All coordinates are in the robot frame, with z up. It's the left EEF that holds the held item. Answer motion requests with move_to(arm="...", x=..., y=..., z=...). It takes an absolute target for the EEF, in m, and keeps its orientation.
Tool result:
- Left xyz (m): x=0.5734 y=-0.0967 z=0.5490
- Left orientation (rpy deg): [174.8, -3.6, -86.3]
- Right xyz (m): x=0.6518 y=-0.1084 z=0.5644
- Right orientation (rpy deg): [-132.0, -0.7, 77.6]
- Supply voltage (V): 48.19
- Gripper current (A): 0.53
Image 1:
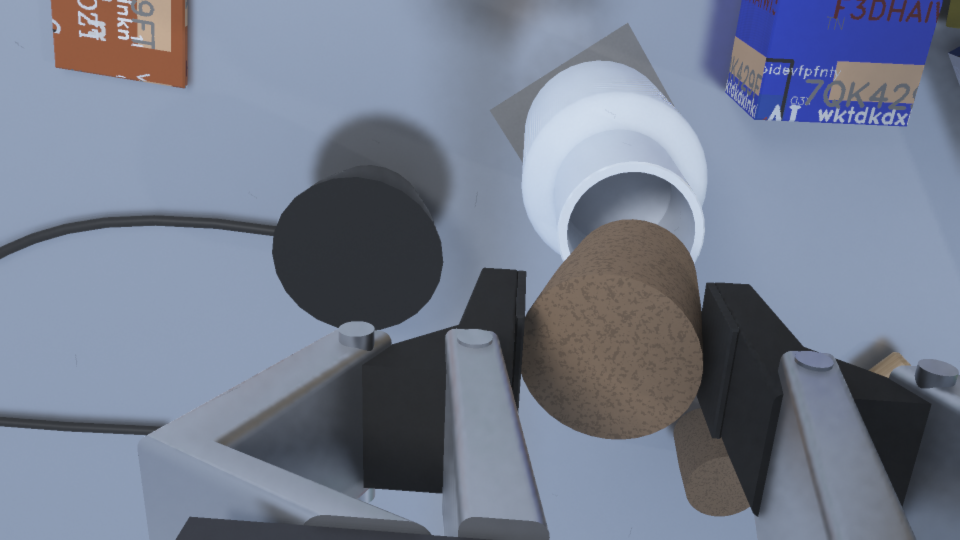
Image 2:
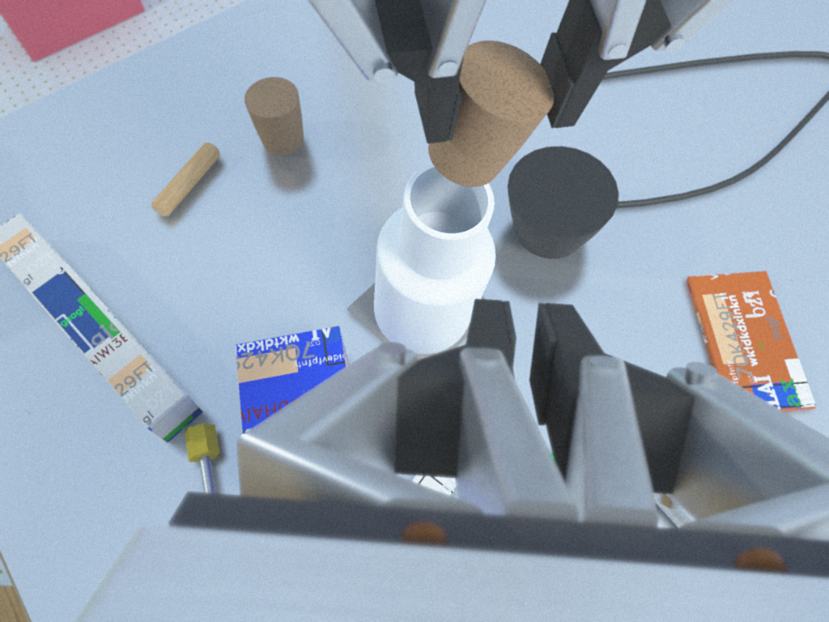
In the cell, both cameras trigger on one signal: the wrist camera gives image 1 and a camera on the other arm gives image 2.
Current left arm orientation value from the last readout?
[174.8, -3.6, -86.3]
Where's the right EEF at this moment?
x=0.6518 y=-0.1084 z=0.5644
